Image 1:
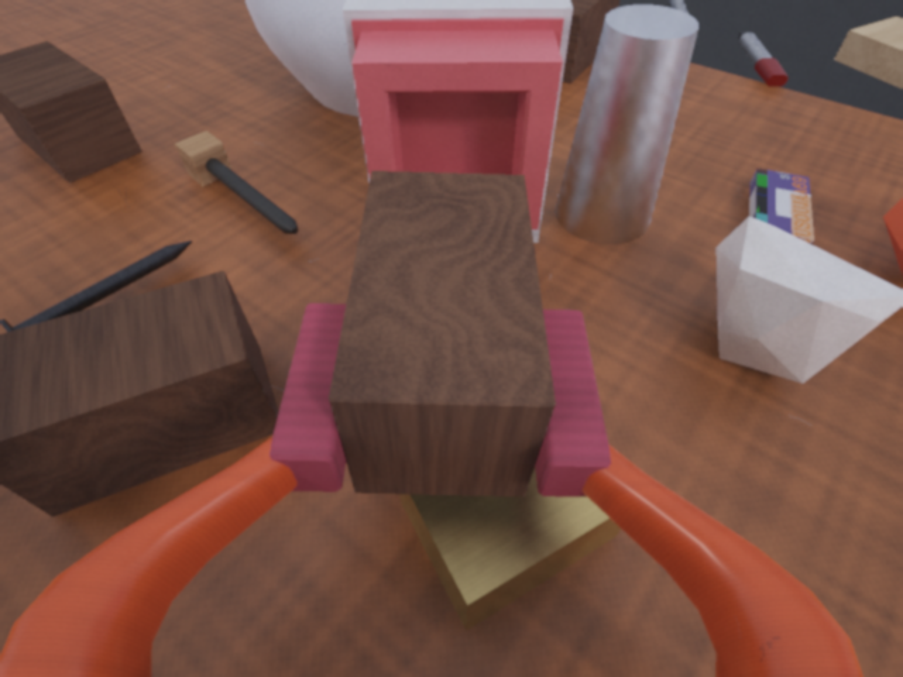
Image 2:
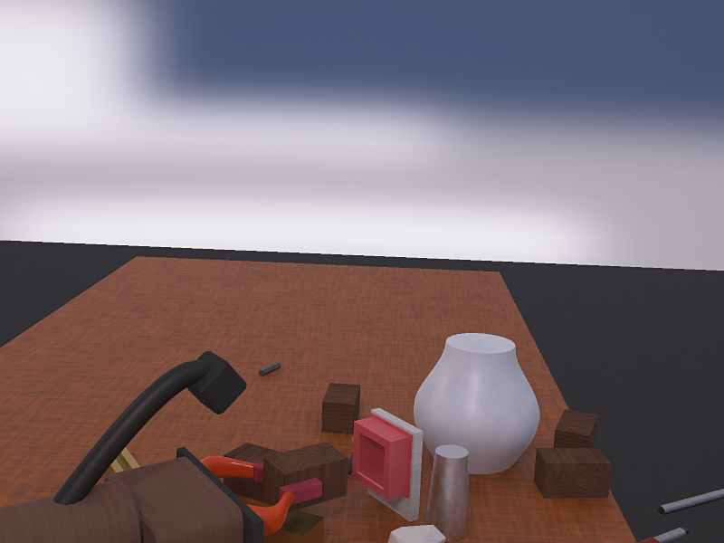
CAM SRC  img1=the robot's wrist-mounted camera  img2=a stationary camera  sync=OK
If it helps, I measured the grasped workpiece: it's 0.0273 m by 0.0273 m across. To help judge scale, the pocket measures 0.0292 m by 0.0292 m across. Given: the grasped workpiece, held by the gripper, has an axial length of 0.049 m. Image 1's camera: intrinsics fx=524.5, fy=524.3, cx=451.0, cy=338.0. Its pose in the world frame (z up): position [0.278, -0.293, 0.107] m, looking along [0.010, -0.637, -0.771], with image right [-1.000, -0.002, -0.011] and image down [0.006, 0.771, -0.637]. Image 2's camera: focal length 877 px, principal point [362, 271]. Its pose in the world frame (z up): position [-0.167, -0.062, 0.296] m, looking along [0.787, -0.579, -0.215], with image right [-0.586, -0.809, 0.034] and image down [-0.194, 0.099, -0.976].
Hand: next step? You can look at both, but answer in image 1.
Roll the grasped workpiece 2° anticlockwise, as seen from its tail end. Shift the grasped workpiece 2.0 mm to the right. Then slide it straight in.

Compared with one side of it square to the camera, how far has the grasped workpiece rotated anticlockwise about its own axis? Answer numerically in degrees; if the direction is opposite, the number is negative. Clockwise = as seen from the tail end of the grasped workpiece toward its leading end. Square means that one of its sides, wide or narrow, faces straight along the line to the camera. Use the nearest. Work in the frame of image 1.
0
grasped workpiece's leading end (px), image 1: [446, 232]
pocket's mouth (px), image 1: [457, 157]
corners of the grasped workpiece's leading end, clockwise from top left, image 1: [371, 169], [524, 174], [507, 283], [383, 280]
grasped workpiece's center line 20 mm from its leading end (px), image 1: [444, 305]
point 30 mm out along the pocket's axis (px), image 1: [456, 242]
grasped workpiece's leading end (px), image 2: [336, 468]
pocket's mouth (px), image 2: [370, 460]
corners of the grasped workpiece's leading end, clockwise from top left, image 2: [326, 441], [349, 457], [347, 495], [324, 478]
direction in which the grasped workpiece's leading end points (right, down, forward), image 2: [0.81, -0.10, 0.57]
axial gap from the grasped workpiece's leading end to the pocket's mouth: 26.6 mm
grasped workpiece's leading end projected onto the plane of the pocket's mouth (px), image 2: [368, 459]
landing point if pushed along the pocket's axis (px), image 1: [448, 158]
